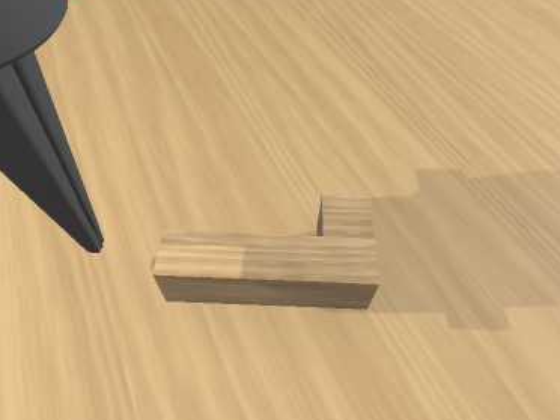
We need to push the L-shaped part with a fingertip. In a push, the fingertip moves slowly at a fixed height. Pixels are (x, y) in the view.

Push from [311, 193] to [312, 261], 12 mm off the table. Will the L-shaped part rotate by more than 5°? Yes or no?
Yes
